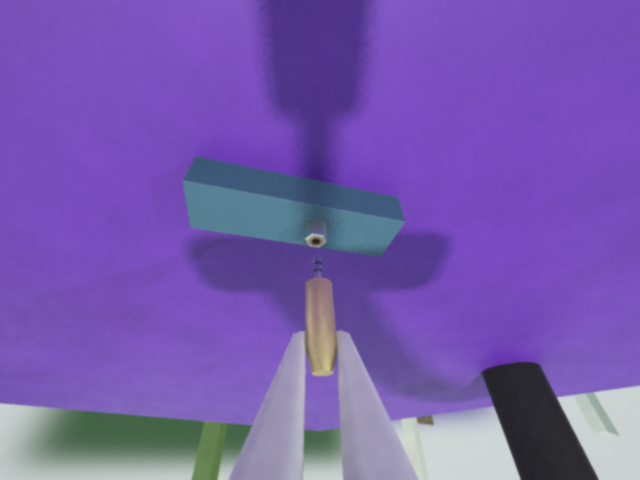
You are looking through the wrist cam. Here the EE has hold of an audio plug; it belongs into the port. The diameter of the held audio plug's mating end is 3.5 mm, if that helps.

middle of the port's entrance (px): (315,241)
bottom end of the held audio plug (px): (317,255)
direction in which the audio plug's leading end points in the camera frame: [-0.05, -0.76, 0.65]
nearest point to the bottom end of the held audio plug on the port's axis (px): (315,256)
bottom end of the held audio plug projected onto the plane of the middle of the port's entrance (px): (317,240)
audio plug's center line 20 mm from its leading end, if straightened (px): (317,298)

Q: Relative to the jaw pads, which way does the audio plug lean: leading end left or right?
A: left

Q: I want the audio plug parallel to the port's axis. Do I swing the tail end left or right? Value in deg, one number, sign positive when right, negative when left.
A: -2

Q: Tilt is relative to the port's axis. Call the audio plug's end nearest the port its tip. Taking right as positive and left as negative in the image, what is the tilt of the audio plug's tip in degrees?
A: -2°
